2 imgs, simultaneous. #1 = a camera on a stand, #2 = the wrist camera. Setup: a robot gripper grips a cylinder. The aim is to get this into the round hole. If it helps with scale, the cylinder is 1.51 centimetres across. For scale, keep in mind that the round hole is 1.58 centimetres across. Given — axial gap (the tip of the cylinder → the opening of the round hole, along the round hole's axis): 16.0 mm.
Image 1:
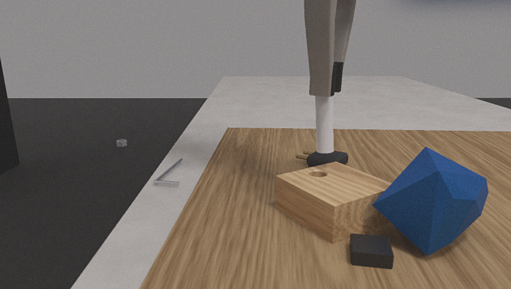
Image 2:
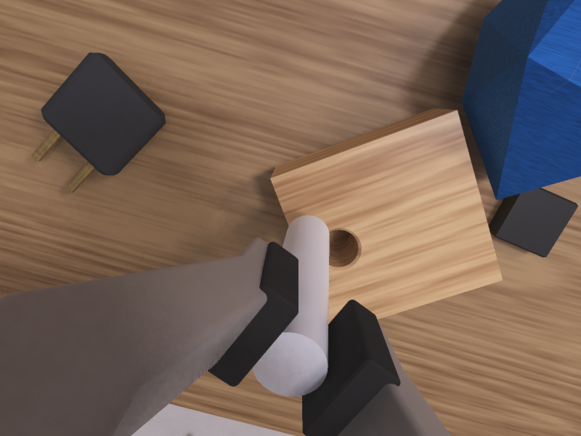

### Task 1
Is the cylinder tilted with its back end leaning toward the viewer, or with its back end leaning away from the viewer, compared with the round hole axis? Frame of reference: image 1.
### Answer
Away

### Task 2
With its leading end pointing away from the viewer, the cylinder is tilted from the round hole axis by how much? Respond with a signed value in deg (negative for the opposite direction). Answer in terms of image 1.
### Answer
-2

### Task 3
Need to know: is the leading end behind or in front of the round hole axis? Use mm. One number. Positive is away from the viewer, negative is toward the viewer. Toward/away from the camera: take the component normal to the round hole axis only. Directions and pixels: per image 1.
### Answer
15.6

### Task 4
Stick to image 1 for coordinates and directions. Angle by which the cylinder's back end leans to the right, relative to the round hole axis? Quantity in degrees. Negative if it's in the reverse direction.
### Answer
-4

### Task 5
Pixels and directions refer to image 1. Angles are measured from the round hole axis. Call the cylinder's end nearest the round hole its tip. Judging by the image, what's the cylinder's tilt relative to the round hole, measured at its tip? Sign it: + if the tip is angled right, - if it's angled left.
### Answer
4°

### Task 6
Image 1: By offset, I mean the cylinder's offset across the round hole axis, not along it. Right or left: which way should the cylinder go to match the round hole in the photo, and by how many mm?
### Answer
Left, 5.4 mm

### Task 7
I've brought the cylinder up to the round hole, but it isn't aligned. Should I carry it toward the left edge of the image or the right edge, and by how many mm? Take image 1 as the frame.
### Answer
The left edge, 5.4 mm
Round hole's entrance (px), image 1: (317, 173)
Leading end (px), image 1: (325, 151)
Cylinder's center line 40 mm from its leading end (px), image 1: (324, 107)
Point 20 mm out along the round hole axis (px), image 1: (318, 151)
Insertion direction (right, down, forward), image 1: [0.00, 0.96, 0.28]
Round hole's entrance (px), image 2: (338, 249)
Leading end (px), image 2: (307, 235)
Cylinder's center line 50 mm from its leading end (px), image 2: (297, 308)
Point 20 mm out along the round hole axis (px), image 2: (342, 268)
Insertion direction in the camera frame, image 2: [0.04, -0.27, 0.96]
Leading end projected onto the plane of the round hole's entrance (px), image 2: (307, 222)
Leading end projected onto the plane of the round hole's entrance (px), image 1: (324, 167)

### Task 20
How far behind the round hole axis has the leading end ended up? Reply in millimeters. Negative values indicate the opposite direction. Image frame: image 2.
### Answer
-12.5

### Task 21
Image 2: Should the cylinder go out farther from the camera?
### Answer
Yes
